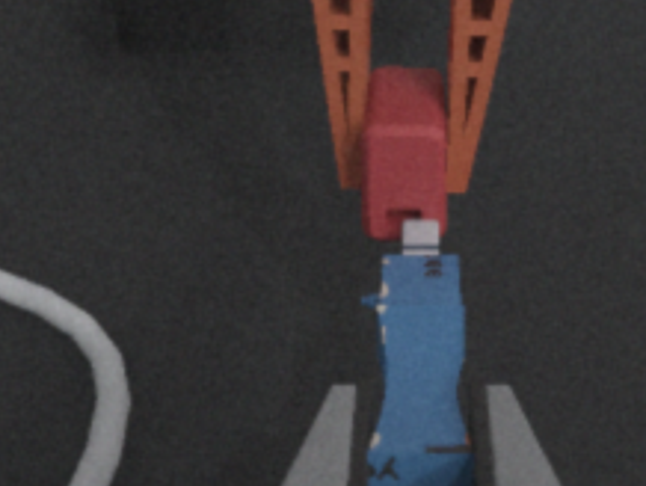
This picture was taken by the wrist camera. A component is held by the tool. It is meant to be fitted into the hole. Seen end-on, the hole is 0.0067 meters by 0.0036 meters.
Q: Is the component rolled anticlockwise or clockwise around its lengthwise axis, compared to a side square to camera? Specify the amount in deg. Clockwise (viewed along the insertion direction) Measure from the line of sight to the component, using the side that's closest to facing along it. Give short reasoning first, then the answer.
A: Across its leading end, its midline runs from (403, 227) to (437, 227)
Square to the camera, that would run from (403, 227) to (437, 227)
So it's rolled about 0°
Answer: 0°
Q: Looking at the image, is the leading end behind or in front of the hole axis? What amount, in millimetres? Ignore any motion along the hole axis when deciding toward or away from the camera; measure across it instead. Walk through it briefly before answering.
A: Leading end at (420, 228), hole at (403, 217)
Gap along the axis ≈ 0.2 mm
Pushed straight in, it lands at (420, 227)
Its miss has a component of 9.9 px away from the viewer
Scale that way ≈ 4.48 px/mm
Offset = 9.9 / 4.48 = 2.2 mm
Answer: Behind, 2.2 mm
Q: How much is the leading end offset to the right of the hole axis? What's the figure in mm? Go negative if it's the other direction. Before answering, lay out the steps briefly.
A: Leading end at (420, 228), hole at (403, 217)
Gap along the axis ≈ 0.2 mm
Pushed straight in, it lands at (420, 227)
Its miss has a component of 17.5 px to the right
Scale that way ≈ 5.41 px/mm
Offset = 17.5 / 5.41 = 3.2 mm
Answer: +3.2
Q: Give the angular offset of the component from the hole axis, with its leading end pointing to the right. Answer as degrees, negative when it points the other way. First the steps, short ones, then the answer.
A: Leading end at (420, 228)
50 mm back along its center line: (420, 388)
If it were straight, that would be at (420, 388)
The difference has a component of 0.0 px to the left
At about 6.88 px/mm, that's 0.0 / 6.88 = 0.0 mm
Its tail end leans asin(0.0 / 50) = 0° that way
Answer: 0
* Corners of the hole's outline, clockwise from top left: (385, 209), (421, 209), (421, 225), (385, 225)
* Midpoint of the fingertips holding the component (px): (420, 416)
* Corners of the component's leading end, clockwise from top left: (403, 220), (437, 220), (437, 235), (403, 235)
